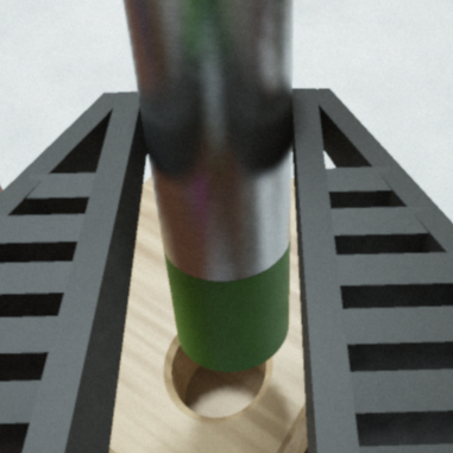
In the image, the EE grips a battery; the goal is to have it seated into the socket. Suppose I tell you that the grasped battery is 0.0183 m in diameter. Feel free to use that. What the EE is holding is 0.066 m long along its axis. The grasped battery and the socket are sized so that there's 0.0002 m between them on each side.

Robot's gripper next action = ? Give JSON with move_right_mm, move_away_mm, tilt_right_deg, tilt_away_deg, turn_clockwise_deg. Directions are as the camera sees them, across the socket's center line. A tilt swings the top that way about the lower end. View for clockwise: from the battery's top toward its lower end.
{"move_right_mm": -4.1, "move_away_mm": 2.2, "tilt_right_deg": -5, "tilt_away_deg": -15, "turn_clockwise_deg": 0}
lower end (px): (233, 323)
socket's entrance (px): (218, 364)
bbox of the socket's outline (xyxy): [170, 318, 266, 415]
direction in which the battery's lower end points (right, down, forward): [0.00, 0.82, 0.57]
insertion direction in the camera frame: [0.01, 0.63, 0.77]
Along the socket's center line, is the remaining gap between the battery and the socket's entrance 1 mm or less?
no
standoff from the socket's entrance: 22.7 mm
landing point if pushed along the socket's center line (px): (241, 369)
